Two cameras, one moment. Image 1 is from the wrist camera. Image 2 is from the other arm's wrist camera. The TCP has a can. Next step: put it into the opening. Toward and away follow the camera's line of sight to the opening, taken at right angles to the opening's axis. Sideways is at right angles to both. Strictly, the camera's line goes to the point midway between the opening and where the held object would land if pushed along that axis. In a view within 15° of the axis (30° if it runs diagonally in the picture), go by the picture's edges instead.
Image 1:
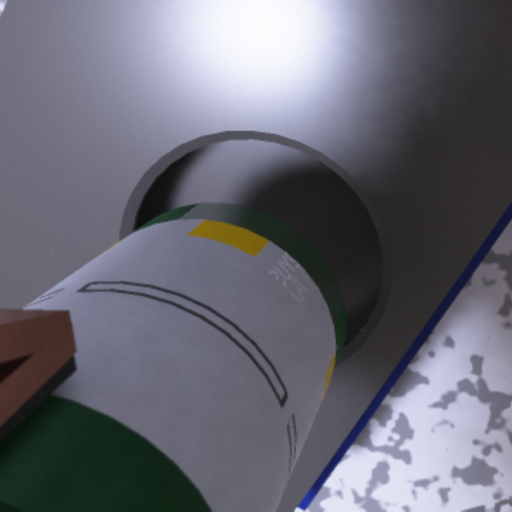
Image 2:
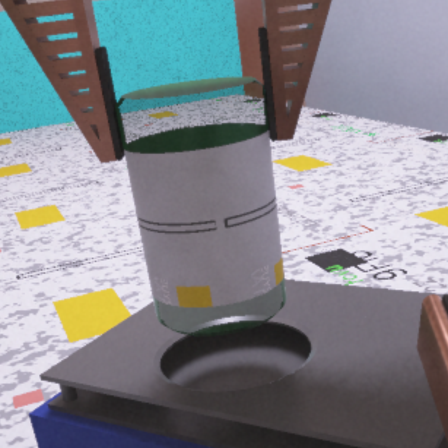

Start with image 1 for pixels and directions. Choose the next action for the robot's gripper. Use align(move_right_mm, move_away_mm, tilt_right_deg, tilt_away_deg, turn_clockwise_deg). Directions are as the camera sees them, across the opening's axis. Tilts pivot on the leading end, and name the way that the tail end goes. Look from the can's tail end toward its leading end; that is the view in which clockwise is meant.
align(-2.1, -1.2, 0, 0, 0)
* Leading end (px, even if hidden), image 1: (232, 309)
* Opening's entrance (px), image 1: (255, 264)
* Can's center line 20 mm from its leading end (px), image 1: (181, 372)
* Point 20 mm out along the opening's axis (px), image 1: (215, 311)
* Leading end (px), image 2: (222, 310)
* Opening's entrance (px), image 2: (235, 349)
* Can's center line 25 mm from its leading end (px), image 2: (211, 235)
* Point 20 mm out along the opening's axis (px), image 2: (227, 294)
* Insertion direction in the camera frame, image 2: [0.11, 0.89, 0.43]
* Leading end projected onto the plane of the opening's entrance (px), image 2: (228, 351)
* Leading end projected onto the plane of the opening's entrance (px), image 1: (260, 274)
